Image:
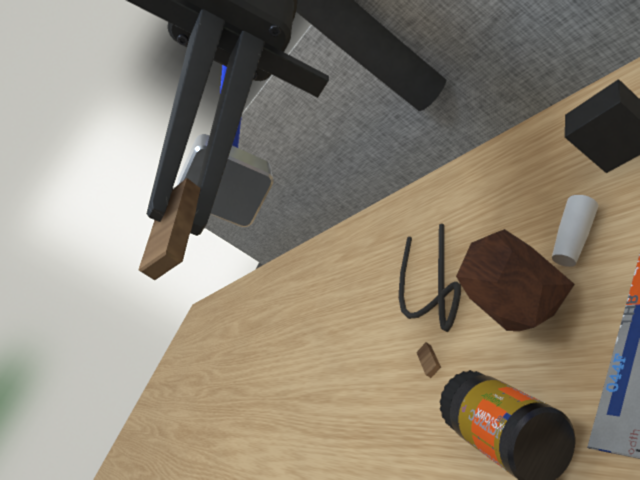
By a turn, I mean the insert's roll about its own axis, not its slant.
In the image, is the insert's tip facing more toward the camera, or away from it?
Toward

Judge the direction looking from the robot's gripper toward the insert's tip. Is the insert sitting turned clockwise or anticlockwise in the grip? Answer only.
Anticlockwise
